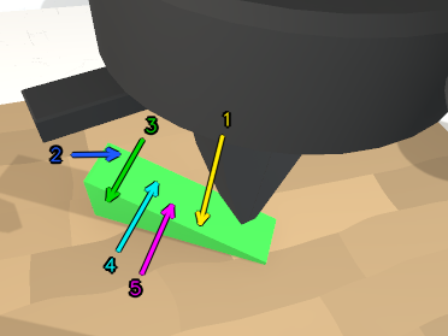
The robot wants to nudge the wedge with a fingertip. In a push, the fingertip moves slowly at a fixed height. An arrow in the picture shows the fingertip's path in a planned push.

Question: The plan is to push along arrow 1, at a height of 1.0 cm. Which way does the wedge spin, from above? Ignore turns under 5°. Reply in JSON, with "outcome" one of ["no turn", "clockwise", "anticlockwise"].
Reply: {"outcome": "clockwise"}
